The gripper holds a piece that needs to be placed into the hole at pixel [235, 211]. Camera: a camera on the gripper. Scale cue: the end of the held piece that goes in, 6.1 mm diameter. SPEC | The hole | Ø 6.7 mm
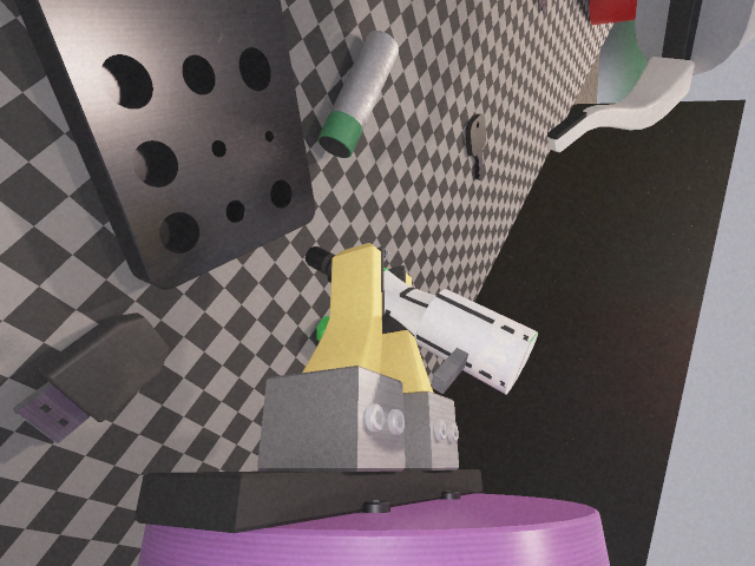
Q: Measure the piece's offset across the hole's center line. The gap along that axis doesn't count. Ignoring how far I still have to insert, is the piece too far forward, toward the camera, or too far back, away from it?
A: It's too far back.
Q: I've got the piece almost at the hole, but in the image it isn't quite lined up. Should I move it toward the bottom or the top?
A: top
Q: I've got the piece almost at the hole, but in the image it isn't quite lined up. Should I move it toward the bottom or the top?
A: top
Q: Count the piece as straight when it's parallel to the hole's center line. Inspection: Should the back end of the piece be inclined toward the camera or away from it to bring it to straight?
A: The back end should be inclined 5° toward the camera.
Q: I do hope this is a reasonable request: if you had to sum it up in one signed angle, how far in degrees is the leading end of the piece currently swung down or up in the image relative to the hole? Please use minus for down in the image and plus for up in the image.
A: +11°
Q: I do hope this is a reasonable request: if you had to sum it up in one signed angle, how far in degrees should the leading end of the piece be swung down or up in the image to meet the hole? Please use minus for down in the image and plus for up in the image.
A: -11°
